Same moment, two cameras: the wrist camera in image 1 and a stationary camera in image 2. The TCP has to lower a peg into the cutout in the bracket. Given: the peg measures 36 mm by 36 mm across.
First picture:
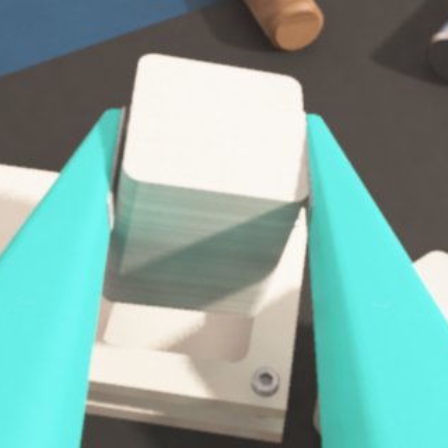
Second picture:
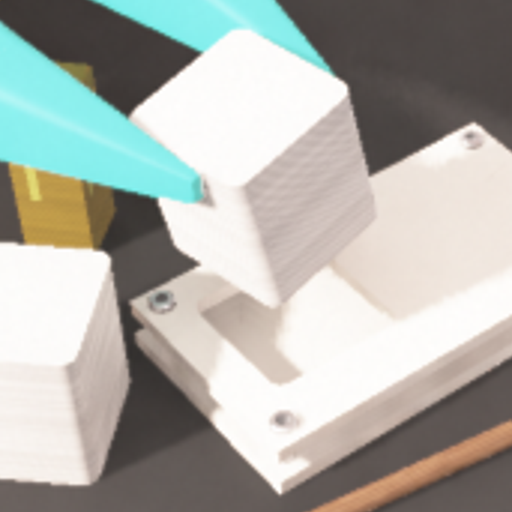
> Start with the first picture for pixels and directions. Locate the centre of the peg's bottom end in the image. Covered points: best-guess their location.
[185, 242]
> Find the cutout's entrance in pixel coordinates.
[187, 290]
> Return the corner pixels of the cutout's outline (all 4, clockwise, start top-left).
[136, 226], [266, 244], [246, 364], [97, 342]
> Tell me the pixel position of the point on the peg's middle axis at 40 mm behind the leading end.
[219, 123]
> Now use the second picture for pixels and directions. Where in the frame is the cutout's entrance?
[295, 312]
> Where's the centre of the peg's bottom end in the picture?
[276, 227]
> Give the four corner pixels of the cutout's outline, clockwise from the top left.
[189, 304], [311, 240], [401, 320], [277, 390]
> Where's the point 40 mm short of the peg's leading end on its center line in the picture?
[237, 105]
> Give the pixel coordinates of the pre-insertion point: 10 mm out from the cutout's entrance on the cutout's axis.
[292, 282]
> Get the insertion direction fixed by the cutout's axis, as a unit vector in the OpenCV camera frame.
[-0.01, 0.72, 0.69]
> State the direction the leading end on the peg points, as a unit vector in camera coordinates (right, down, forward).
[0.12, 0.64, 0.76]
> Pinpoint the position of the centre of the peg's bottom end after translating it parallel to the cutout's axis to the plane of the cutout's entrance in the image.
[282, 302]
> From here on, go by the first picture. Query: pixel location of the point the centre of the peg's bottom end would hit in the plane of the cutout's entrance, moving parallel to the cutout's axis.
[185, 305]
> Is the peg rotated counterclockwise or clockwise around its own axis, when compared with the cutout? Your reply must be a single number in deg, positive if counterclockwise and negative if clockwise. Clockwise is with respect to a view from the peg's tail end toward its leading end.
9
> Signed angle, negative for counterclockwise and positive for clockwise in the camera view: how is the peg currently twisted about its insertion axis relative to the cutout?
-9°
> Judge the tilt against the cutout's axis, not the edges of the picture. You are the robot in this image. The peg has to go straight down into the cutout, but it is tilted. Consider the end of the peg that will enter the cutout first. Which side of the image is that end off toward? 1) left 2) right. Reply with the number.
1
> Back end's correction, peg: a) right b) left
b
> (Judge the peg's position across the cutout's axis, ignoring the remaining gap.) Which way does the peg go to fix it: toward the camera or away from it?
Away from the camera, 4.6 mm.
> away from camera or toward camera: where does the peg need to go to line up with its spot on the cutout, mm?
away from camera, 4.6 mm
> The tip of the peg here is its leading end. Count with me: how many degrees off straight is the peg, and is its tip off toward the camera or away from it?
2 degrees, away from the camera.
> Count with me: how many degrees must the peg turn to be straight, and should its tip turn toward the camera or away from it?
2 degrees, toward the camera.
